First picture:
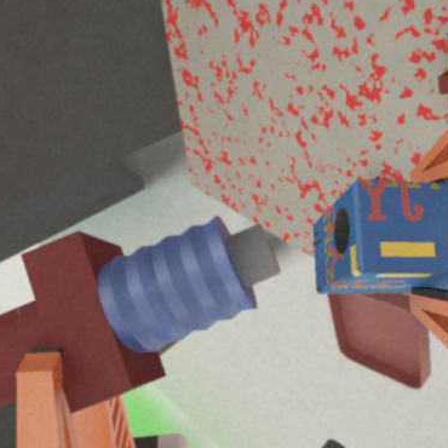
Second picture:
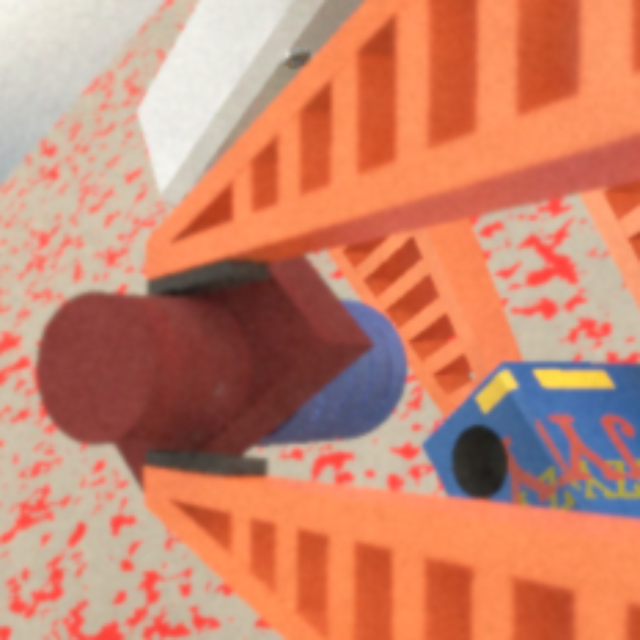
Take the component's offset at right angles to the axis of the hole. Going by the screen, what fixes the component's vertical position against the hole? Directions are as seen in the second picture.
Bring it lower

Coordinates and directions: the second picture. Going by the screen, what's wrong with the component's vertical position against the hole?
It's high

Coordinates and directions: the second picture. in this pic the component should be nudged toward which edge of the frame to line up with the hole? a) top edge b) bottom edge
b

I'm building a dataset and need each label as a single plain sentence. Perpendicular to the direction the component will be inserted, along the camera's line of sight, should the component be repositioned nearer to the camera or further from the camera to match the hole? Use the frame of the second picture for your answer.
It should be repositioned nearer to the camera.

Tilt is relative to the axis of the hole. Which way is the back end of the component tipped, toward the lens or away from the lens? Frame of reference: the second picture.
Toward the lens

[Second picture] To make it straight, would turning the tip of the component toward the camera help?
Yes
